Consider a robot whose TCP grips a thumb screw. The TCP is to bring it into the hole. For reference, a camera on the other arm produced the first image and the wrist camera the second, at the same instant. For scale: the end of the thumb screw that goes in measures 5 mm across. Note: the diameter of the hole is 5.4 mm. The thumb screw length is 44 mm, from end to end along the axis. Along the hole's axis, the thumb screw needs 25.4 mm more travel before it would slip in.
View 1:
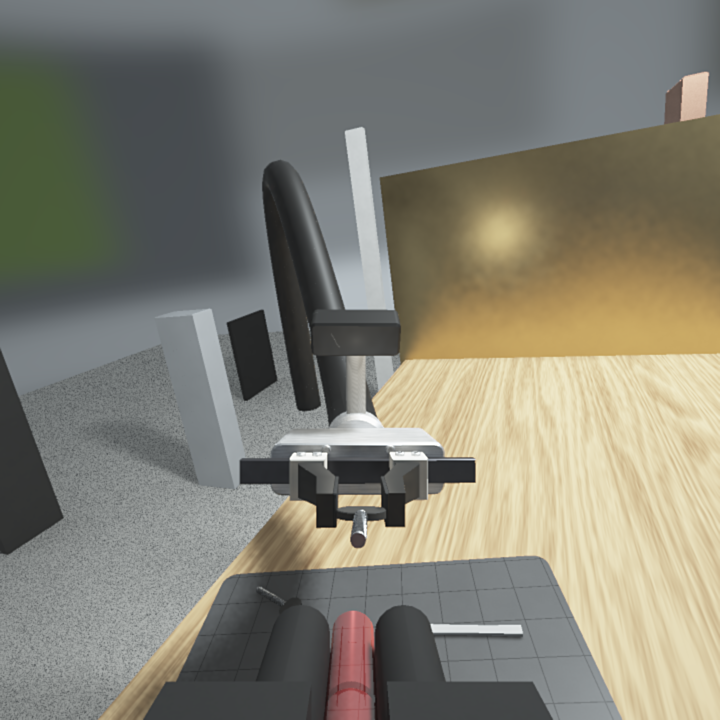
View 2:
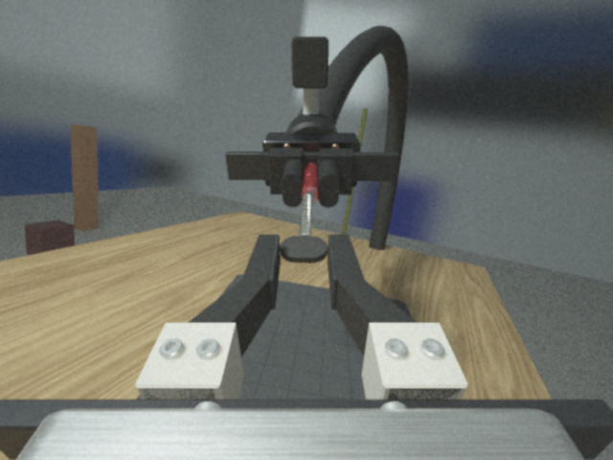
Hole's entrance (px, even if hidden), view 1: (353, 630)
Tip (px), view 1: (358, 540)
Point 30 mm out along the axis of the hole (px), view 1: (354, 569)
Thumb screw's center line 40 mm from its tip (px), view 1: (361, 511)
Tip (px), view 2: (307, 197)
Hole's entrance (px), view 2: (310, 196)
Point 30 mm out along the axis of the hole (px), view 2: (309, 221)
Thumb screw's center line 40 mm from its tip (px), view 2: (303, 253)
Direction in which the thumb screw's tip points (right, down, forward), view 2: [0.04, -0.61, 0.79]
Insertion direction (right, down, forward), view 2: [0.02, -0.50, 0.87]
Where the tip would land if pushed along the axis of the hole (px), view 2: (308, 178)
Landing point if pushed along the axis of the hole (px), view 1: (357, 584)
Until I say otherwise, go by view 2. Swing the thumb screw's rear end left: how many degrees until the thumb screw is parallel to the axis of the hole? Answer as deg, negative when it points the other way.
-1
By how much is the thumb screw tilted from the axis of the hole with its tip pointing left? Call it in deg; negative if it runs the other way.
-1
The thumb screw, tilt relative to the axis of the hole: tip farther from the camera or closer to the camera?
Closer
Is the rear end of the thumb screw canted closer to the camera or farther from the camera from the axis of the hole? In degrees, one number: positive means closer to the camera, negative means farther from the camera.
-8
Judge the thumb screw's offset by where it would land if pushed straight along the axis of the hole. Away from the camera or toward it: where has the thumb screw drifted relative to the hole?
Toward it
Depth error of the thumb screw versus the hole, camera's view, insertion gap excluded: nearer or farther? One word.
nearer
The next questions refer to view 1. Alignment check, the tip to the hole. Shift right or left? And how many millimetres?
Left, 1 mm
